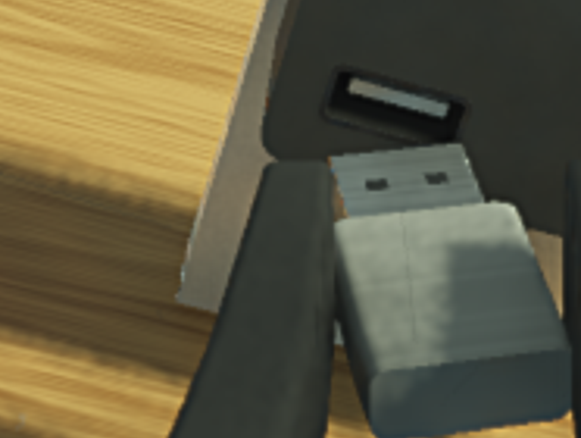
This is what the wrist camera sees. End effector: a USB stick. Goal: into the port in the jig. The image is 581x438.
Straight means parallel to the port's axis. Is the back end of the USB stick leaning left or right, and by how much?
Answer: Right, 11°
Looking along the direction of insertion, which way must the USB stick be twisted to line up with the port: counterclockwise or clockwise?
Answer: clockwise
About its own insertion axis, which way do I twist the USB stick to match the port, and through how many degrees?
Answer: Clockwise, through 18 degrees.
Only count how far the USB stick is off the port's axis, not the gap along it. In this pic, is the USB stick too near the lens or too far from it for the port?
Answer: Too near
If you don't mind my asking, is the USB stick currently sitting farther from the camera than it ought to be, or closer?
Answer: closer
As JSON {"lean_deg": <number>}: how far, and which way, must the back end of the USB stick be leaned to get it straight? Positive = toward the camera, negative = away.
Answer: {"lean_deg": 2}
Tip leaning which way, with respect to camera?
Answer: Toward the camera.
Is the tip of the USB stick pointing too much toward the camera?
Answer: Yes
